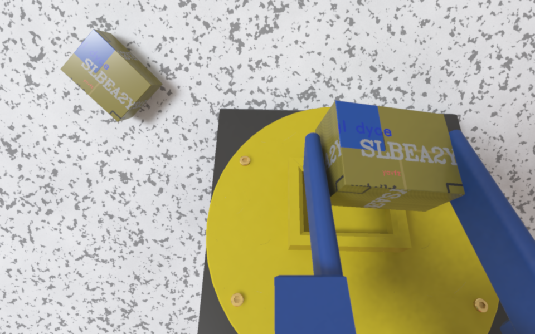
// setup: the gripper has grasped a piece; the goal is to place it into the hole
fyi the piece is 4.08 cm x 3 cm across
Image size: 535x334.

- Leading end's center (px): [368, 170]
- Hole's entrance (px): [346, 199]
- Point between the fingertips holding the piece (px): [378, 151]
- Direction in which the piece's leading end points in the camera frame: [-0.21, 0.41, 0.89]
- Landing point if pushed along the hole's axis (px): [346, 199]

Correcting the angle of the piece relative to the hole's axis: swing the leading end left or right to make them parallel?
Right

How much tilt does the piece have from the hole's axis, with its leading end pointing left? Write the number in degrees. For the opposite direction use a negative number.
11

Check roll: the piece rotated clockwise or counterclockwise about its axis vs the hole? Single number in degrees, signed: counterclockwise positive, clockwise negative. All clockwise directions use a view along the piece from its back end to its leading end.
1

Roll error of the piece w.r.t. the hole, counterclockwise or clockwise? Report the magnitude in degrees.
Counterclockwise, 1°
